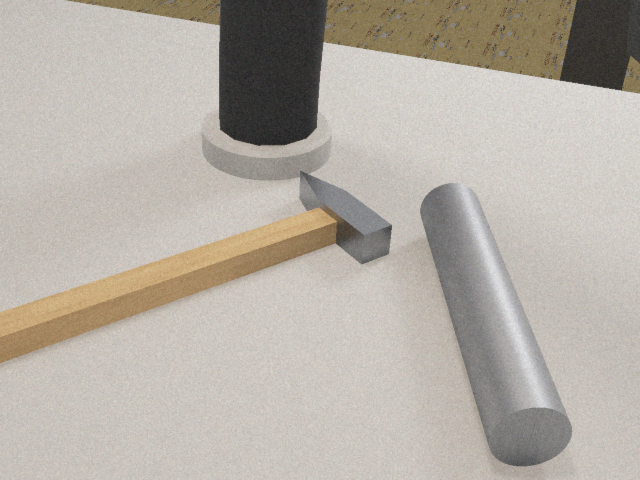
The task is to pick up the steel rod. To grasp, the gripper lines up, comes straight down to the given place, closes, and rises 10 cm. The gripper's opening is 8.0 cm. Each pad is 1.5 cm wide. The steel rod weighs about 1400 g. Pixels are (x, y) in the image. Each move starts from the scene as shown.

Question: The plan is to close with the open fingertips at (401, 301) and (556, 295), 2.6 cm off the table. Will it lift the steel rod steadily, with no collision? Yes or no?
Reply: No

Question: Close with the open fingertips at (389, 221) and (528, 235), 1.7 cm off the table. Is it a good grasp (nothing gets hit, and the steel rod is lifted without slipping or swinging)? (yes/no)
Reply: no
